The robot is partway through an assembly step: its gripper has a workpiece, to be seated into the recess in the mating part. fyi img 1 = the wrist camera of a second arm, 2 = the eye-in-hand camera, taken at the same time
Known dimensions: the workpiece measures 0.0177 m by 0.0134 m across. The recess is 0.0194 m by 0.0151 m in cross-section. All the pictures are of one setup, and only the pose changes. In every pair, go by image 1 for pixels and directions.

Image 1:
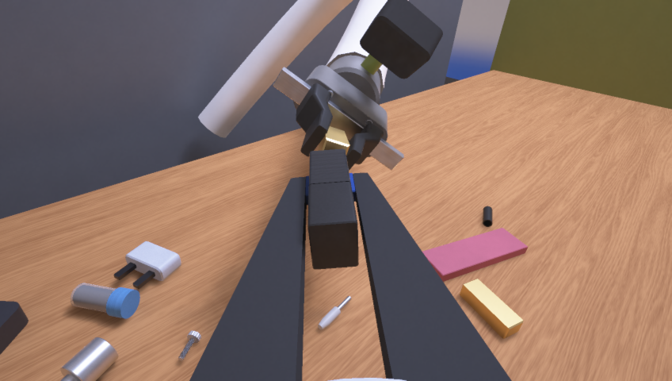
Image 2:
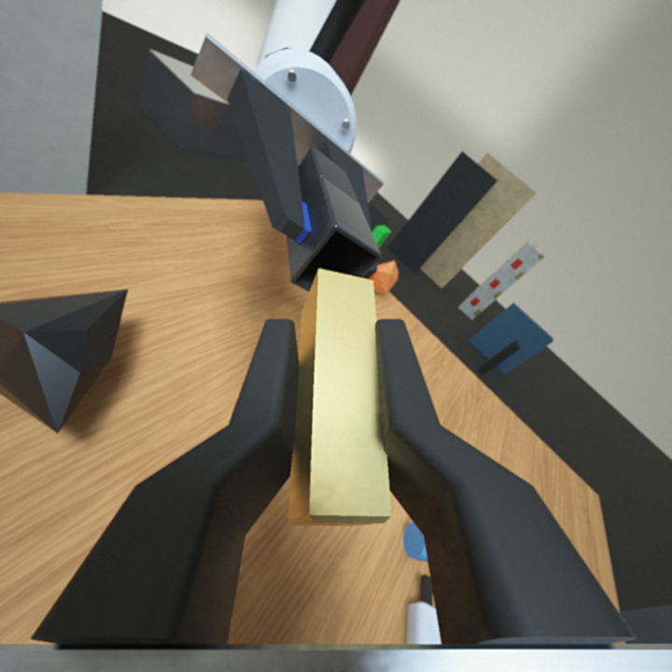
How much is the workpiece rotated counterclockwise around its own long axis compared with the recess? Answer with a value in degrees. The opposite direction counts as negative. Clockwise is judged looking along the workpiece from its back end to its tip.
21.6
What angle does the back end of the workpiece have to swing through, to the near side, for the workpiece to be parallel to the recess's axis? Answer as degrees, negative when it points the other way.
13.9
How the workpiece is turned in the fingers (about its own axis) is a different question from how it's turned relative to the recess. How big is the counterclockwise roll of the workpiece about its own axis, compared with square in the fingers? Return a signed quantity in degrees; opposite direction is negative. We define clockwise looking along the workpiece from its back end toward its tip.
-17.6
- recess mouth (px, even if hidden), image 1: (328, 169)

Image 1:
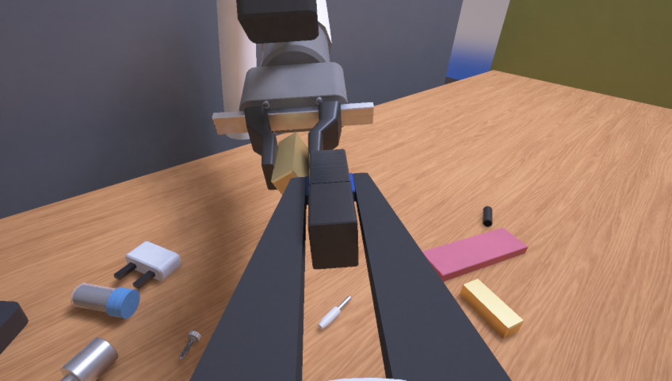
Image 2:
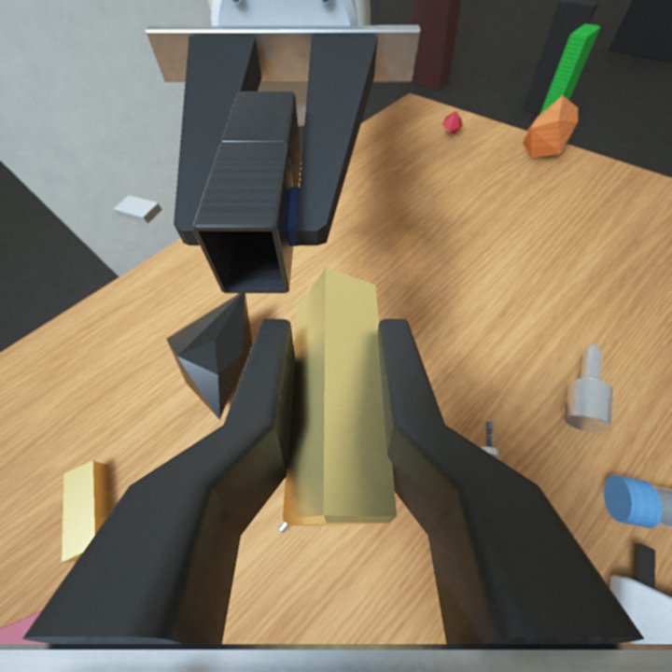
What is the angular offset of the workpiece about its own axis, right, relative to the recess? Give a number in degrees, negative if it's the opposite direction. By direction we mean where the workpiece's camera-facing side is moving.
-27.7
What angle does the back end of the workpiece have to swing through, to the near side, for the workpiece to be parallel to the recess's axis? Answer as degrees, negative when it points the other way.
0.2
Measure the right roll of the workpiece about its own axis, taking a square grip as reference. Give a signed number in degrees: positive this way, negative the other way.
-27.7
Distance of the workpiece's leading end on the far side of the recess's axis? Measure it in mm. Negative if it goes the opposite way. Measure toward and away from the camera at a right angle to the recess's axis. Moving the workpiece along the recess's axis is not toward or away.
12.4
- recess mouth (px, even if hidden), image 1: (328, 169)

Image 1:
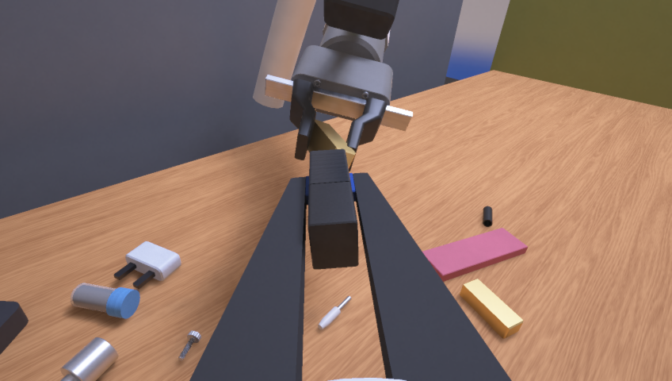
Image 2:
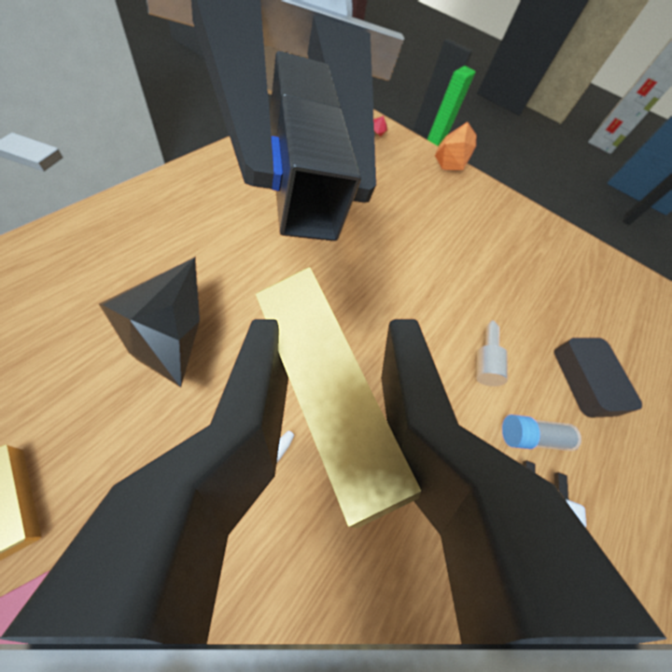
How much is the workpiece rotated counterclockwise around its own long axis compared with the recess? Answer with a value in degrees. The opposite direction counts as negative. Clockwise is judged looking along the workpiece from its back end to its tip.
28.4
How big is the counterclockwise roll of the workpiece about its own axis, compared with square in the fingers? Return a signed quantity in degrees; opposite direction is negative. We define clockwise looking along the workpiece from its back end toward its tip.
11.0
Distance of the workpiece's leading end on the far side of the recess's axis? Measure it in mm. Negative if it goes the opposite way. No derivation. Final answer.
9.6
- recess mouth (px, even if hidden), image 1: (328, 169)

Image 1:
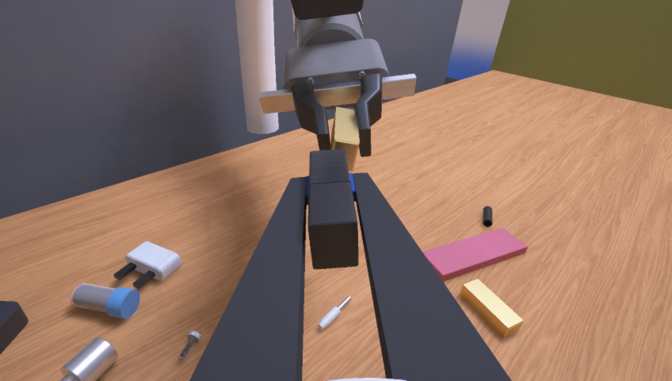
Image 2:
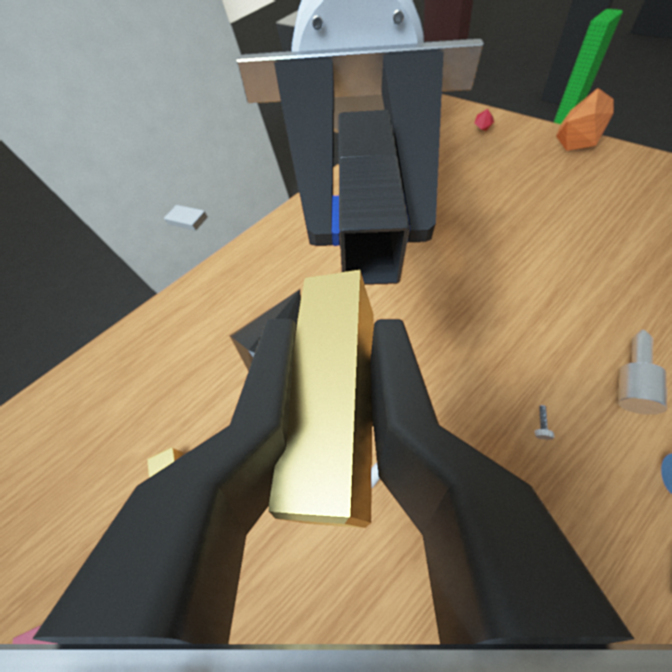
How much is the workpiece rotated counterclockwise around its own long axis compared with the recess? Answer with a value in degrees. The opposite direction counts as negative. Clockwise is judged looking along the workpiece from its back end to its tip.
12.9
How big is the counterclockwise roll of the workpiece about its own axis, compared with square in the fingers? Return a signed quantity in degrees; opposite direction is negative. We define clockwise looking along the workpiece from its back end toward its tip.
15.9
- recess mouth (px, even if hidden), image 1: (328, 169)
